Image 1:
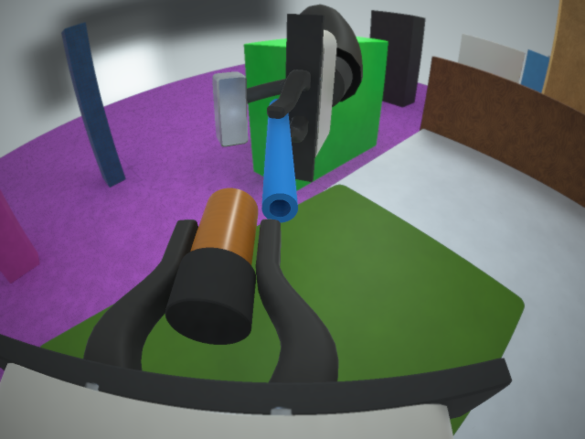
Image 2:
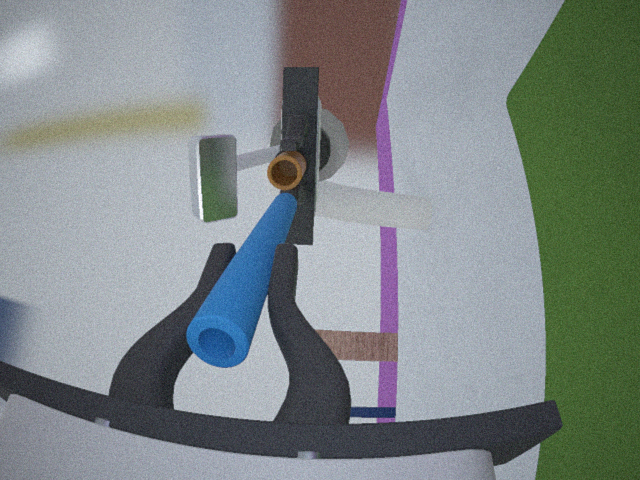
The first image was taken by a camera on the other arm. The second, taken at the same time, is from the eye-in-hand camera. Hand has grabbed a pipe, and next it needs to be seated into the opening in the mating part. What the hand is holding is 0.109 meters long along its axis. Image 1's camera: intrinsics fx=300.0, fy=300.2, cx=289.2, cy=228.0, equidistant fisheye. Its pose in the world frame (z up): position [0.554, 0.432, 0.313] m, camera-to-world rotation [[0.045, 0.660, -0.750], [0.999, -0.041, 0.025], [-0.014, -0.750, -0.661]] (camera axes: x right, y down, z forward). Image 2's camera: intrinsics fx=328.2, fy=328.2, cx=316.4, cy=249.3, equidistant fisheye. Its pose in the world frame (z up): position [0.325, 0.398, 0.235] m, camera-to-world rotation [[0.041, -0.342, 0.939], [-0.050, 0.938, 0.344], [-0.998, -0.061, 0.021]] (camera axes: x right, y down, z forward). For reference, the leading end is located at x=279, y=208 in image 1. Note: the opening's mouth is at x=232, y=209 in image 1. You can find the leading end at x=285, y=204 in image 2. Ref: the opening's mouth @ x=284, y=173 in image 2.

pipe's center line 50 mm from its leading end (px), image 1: x=278, y=144
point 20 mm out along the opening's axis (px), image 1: x=240, y=176
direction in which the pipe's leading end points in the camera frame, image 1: [0.04, 0.65, -0.76]
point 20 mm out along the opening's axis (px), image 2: x=277, y=181
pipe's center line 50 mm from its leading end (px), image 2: x=268, y=237
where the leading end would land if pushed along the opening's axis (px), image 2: x=285, y=204
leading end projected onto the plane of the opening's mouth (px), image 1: x=279, y=210

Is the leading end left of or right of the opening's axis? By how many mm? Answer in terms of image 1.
right, 15.0 mm

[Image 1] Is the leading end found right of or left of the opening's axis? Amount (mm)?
right, 15.0 mm

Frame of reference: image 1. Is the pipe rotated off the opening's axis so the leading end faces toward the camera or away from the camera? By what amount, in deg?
toward, 1.2°

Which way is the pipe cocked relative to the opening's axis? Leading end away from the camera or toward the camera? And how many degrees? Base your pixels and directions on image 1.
toward, 1.2°

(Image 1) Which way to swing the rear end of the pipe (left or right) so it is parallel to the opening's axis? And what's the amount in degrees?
right, 1.9°

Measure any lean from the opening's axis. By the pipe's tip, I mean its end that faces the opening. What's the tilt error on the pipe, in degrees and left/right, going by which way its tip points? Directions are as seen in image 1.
1.9° right

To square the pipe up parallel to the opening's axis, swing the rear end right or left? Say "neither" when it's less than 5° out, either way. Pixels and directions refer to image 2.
neither

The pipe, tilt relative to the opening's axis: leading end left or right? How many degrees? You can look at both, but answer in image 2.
left, 0.9°
